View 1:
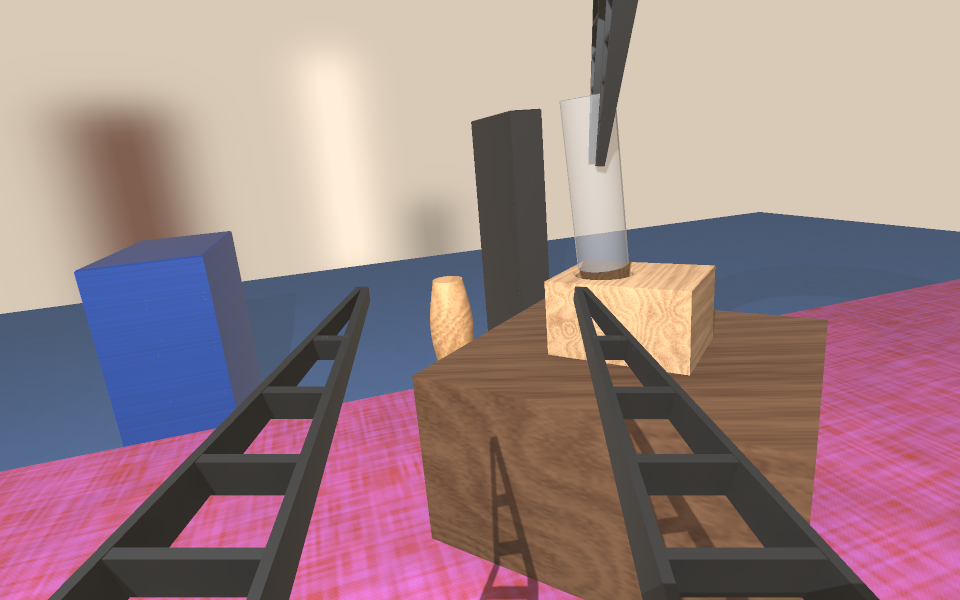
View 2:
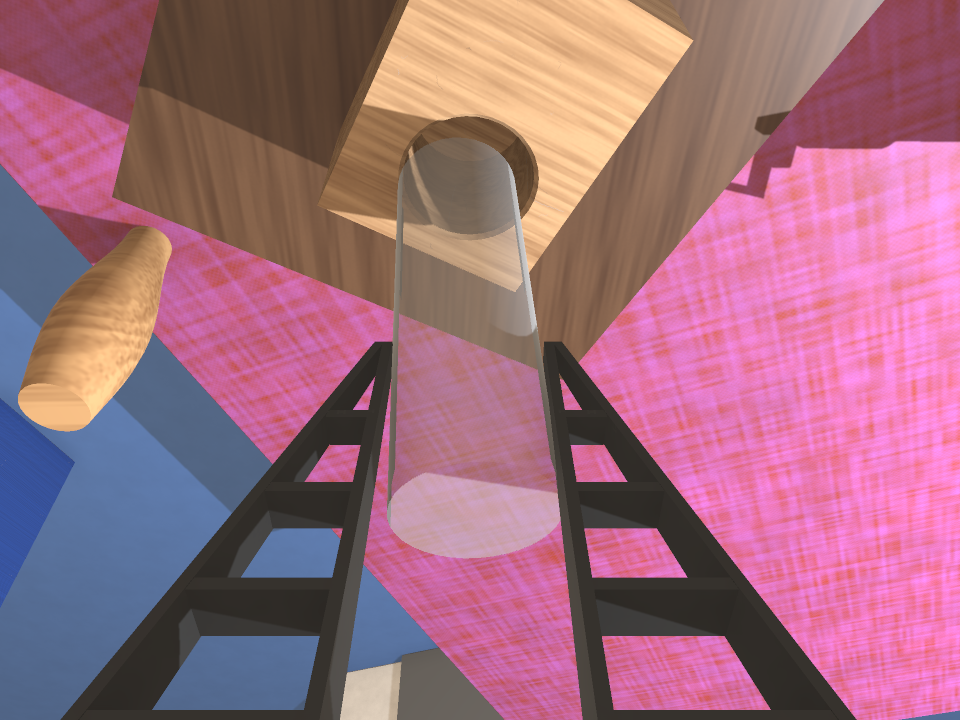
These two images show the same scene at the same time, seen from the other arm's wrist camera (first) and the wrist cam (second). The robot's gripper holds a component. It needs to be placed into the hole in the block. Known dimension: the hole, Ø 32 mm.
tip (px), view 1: [603, 266]
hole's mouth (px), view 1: [604, 272]
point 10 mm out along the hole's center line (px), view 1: [604, 255]
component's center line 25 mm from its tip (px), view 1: [599, 222]
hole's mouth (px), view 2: [468, 180]
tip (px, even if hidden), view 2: [456, 187]
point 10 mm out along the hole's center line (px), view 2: [468, 202]
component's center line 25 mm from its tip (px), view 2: [460, 253]
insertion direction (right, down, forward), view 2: [0.00, -0.67, 0.74]
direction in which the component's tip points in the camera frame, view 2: [-0.05, -0.73, 0.69]
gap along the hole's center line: 3.1 mm
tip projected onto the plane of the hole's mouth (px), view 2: [456, 181]
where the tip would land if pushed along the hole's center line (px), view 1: [603, 271]
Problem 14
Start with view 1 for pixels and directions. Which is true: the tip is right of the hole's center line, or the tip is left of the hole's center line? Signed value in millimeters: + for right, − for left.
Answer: -0.6
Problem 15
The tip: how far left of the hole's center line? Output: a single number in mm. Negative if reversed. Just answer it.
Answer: 0.6
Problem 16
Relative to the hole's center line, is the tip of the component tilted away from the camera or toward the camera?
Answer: away
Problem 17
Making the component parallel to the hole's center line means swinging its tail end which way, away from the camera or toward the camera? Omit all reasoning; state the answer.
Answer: away
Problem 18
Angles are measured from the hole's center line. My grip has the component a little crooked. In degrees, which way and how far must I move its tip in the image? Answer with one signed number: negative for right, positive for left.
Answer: 4°
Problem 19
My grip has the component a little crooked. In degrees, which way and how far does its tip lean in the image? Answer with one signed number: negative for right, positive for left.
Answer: -4°
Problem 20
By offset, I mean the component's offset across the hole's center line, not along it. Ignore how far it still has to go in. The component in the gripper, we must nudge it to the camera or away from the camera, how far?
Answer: To the camera, 2.8 mm.
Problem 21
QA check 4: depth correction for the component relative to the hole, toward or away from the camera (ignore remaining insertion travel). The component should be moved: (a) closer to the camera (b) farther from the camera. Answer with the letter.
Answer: a
